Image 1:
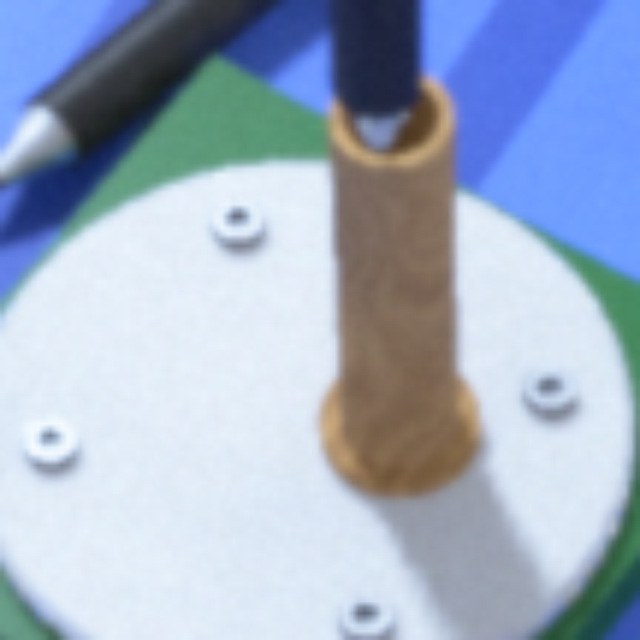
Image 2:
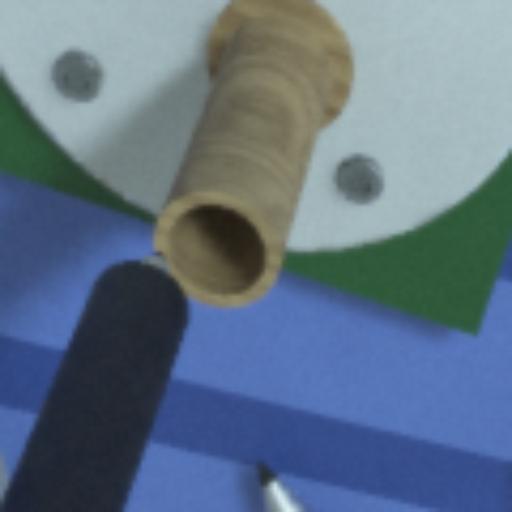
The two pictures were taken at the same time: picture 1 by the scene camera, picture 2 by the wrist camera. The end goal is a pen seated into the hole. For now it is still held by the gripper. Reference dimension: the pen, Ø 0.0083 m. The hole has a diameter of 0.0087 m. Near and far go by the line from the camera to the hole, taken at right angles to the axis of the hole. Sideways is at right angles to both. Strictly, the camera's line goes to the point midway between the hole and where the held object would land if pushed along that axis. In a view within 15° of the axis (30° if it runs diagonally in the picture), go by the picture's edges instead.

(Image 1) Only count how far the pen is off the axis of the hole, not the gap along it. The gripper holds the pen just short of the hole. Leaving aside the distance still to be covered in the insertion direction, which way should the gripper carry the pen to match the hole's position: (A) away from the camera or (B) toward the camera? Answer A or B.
A

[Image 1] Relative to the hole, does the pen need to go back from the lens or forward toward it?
Back from the lens, 5 mm.

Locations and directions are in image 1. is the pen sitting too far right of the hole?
no

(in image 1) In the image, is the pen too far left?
Yes
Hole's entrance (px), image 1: [391, 116]
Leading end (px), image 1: [379, 153]
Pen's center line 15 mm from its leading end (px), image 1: [376, 47]
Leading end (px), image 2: [160, 256]
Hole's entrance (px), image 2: [217, 250]
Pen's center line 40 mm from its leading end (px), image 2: [74, 478]
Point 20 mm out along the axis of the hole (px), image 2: [183, 351]
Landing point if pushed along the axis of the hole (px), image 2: [161, 251]
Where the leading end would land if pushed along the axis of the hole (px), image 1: [379, 160]
